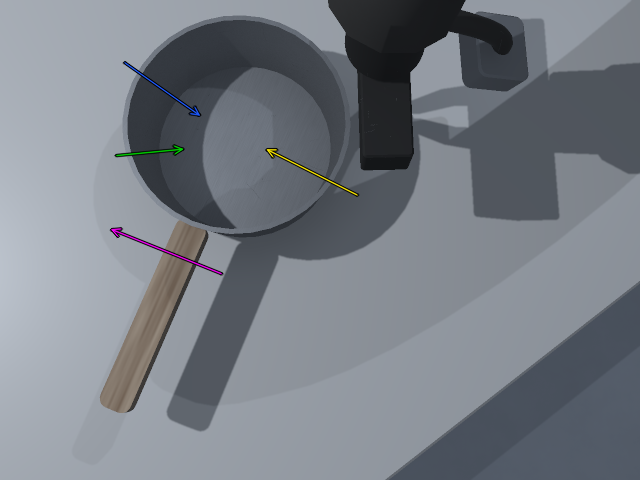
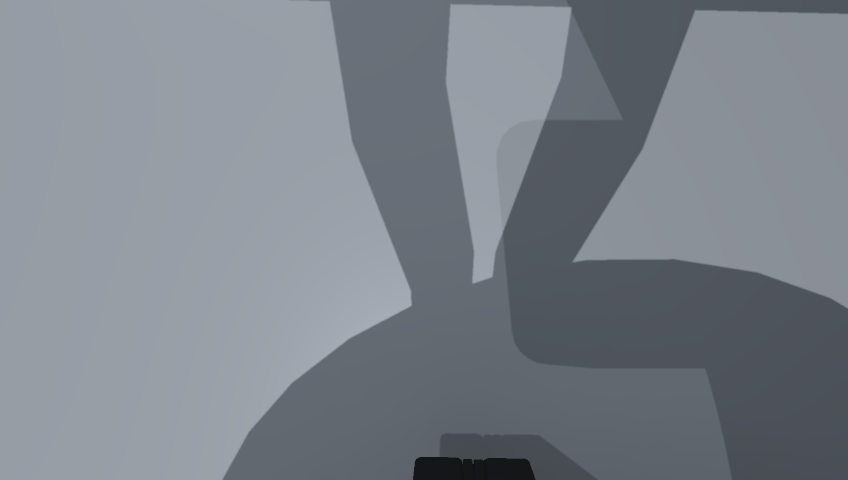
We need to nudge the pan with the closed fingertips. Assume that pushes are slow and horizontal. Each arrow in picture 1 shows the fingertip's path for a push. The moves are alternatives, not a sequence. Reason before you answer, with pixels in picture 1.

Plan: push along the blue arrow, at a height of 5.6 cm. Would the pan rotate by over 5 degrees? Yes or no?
Center of mass: [238, 148]
Path: [124, 62] to [199, 114]
Looking along the push, its line passes 0.2 cm right of the center of mass.
That leaves almost no lever to turn it.
Answer: No

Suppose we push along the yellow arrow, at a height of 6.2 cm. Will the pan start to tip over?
Center of mass: [238, 148]
Path: [357, 195] to [267, 149]
The push is 6.2 cm up, and the edge of the base is 7.0 cm past the center of mass.
Tipping takes table friction over about 1.1, and most tables have less.
Answer: No
